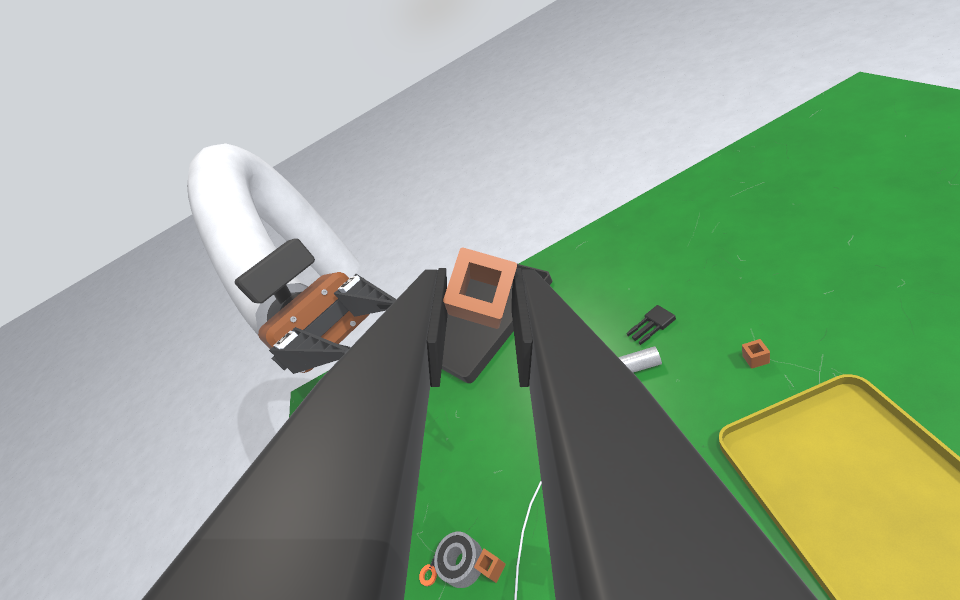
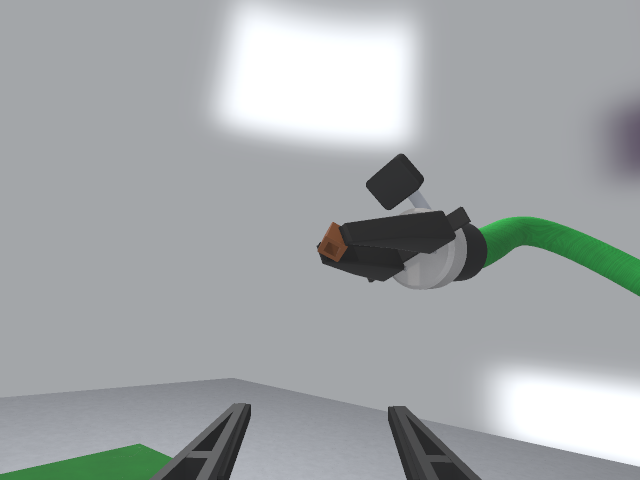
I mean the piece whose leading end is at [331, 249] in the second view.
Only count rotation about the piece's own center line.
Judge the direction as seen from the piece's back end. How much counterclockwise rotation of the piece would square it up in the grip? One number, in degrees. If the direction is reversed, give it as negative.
17
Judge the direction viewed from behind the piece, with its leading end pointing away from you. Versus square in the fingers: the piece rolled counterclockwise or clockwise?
Clockwise
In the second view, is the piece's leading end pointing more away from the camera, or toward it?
Toward
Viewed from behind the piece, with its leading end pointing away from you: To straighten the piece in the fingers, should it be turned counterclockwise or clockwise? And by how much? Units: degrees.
Counterclockwise, 17°
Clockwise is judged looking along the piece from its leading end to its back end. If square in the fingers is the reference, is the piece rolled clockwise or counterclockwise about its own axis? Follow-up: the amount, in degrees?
Counterclockwise, 17°
